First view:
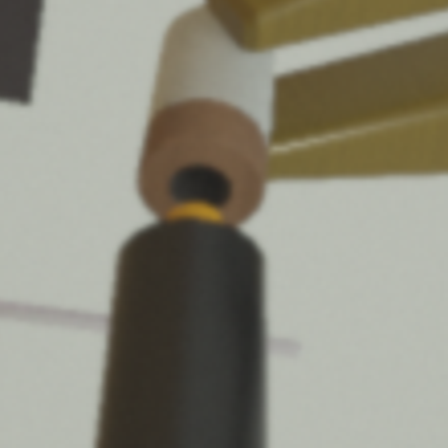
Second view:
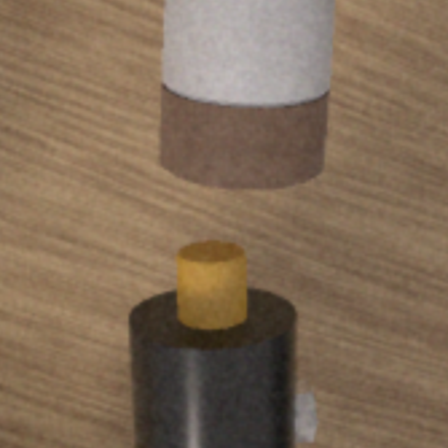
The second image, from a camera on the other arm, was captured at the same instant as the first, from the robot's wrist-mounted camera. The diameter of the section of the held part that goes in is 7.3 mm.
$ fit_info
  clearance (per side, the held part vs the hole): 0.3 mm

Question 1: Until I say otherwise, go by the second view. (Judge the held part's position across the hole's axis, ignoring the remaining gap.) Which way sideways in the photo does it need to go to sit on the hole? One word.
right
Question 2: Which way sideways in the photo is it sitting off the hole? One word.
left
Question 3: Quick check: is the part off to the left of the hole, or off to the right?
It's off to the left.
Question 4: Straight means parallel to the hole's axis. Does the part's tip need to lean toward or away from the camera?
It needs to lean toward the camera.
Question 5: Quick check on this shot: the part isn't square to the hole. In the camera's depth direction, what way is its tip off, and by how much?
Away from the camera, 2.3°
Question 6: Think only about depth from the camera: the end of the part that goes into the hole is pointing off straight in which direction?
Away from the camera
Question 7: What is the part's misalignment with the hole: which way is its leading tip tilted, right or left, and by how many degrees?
Left, 4.4 degrees
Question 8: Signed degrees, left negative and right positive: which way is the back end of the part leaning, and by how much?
+4.4°
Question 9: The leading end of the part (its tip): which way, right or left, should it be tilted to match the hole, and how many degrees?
Right, 4.4°
